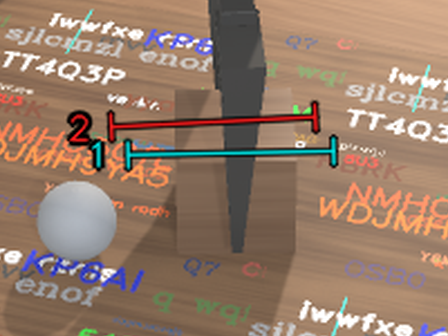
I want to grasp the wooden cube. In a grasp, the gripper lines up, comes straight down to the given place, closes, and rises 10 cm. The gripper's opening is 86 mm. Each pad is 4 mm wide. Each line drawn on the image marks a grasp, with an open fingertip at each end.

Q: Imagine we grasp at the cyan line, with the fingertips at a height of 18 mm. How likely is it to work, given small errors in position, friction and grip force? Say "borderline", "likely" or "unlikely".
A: likely
